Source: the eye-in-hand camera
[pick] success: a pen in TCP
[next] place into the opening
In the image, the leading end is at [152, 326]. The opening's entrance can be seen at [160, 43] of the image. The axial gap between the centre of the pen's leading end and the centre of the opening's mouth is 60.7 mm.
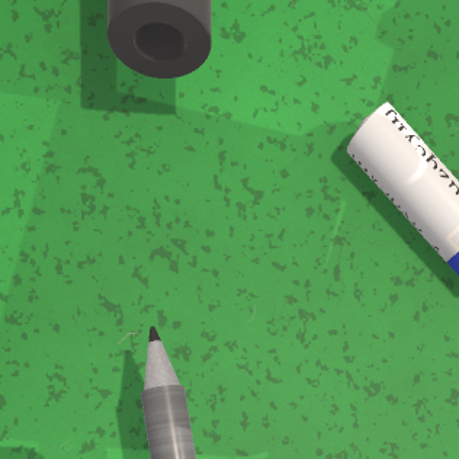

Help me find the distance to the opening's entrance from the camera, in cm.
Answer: 16.7 cm
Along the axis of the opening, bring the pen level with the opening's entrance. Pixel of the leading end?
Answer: [149, 56]
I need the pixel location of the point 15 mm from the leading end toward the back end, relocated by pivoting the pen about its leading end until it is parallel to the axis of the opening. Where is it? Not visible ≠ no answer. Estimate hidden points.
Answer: [153, 393]
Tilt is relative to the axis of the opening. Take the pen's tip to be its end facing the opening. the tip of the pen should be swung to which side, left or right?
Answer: right
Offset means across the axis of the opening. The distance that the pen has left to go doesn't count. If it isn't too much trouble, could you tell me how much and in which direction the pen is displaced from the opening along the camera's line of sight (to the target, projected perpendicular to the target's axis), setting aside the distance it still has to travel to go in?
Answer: 4.2 mm away from the camera
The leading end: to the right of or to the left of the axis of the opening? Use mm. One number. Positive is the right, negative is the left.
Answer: -2.4
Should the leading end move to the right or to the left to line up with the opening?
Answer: Right
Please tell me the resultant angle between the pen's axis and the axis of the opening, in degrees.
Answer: 8
